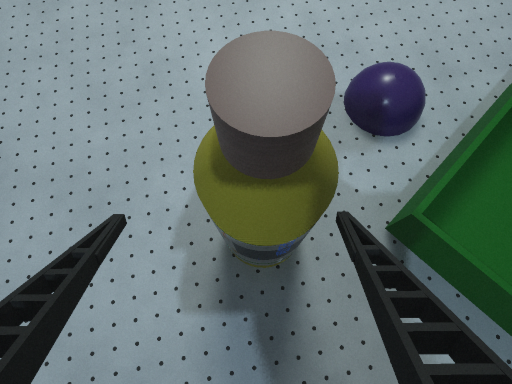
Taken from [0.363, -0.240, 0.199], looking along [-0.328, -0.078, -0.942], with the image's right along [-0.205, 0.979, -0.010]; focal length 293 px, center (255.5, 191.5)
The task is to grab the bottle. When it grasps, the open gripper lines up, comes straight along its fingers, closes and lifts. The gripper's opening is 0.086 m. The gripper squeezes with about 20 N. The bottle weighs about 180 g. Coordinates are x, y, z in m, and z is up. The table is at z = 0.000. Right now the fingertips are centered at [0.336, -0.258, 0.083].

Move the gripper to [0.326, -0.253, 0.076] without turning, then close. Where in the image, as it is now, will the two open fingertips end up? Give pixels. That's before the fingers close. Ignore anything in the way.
[150, 202] and [346, 200]

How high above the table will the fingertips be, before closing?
0.076 m

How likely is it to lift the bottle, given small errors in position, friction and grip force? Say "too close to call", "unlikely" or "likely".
likely

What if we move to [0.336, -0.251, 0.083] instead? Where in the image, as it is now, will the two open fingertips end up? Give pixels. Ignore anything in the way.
[140, 223] and [352, 220]

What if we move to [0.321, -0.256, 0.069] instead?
[151, 197] and [335, 194]

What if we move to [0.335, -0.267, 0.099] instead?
[84, 199] and [321, 196]

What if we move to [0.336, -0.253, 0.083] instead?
[137, 221] and [348, 218]
